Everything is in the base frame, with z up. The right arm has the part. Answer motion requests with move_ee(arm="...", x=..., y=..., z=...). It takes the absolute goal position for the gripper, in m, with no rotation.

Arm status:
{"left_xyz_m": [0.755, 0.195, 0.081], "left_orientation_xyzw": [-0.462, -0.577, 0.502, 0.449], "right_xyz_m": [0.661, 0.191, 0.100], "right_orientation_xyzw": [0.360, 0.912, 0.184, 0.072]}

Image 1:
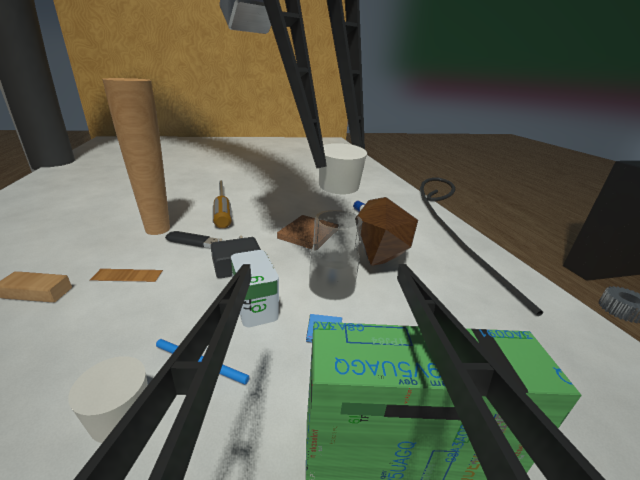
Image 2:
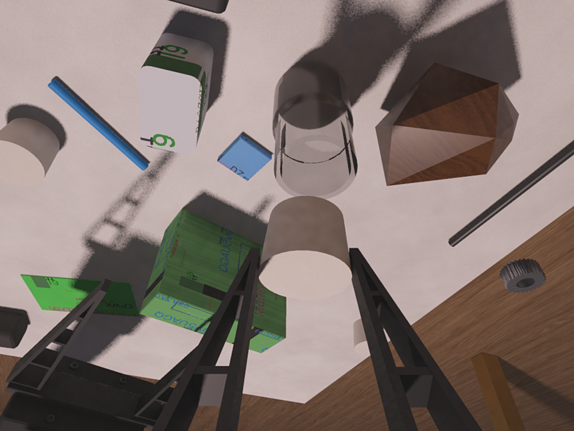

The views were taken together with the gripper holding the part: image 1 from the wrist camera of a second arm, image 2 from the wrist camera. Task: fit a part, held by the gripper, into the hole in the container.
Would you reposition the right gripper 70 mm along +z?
move_ee(arm="right", x=0.661, y=0.191, z=0.170)
